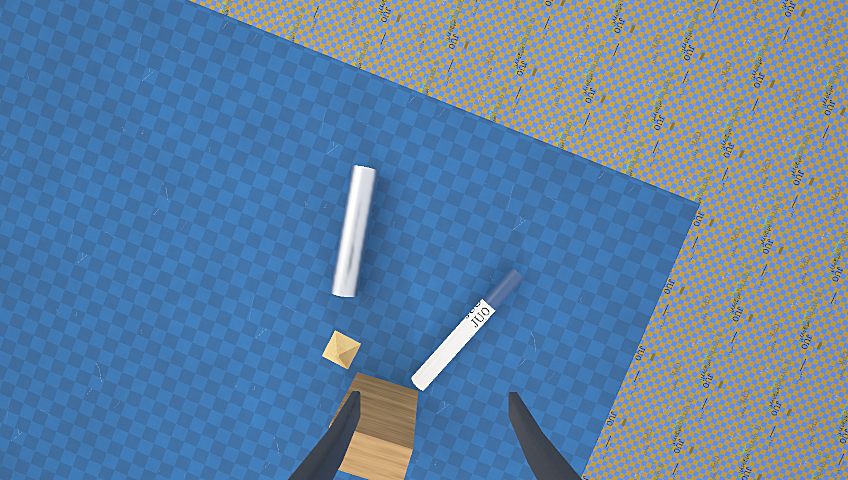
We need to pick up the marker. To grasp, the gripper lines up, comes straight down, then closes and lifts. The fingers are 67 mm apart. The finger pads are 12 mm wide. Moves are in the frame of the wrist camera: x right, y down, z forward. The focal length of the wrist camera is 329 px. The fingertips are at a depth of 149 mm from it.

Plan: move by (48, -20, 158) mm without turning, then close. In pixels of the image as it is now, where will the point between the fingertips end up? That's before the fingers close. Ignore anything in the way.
(480, 298)

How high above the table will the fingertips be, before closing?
8 mm

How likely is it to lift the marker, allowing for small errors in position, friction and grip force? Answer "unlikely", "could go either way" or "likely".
could go either way

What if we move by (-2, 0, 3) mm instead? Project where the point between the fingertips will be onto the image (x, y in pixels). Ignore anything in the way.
(429, 401)

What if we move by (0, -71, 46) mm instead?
(431, 245)

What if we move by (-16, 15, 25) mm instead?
(402, 410)
